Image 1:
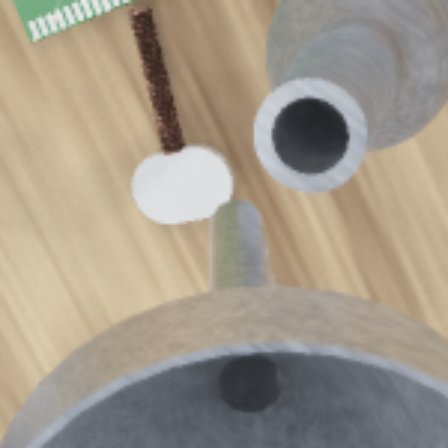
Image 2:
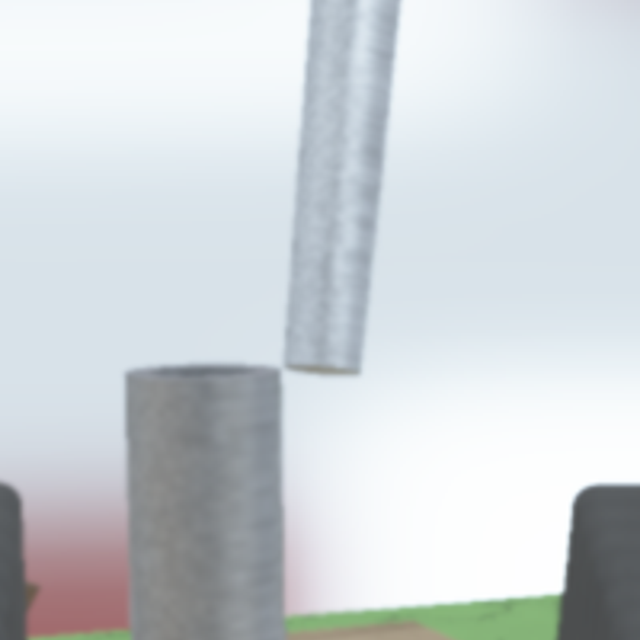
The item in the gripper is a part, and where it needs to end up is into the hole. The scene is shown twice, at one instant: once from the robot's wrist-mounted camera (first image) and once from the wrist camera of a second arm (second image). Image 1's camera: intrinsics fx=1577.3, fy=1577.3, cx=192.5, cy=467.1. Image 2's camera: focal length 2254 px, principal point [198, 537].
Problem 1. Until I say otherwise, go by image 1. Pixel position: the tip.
[236, 224]
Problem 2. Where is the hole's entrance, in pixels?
[310, 136]
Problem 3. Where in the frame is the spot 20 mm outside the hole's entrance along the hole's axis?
[281, 181]
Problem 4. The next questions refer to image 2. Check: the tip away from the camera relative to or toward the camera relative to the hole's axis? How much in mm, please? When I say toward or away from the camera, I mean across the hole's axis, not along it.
10.2 mm toward
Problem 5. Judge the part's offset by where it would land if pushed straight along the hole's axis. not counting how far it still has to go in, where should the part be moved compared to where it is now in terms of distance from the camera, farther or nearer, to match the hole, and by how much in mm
farther, 10.2 mm
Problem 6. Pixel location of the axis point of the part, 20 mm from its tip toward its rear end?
[343, 138]
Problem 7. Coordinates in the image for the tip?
[321, 370]
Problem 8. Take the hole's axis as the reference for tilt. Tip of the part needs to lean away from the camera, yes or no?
Yes
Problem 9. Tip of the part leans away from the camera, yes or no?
No
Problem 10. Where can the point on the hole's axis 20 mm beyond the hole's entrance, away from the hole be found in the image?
[198, 144]
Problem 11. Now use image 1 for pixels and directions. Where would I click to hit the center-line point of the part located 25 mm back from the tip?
[244, 309]
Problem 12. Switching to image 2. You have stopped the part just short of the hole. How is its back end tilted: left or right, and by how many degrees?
Right, 6°
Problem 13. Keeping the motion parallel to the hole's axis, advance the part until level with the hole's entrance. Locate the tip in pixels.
[322, 381]
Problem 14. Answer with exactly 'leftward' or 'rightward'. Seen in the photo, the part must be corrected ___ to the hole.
leftward
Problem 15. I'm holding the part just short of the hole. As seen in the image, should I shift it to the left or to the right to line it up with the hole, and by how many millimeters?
To the left, 10.4 mm
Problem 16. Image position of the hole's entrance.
[202, 371]
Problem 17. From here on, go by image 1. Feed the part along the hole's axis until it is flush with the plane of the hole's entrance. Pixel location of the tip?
[238, 222]
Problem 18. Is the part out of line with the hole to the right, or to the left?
left
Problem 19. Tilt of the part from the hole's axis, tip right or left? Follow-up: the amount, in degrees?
13° left
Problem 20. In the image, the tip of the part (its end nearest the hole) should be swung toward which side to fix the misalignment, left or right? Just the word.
right
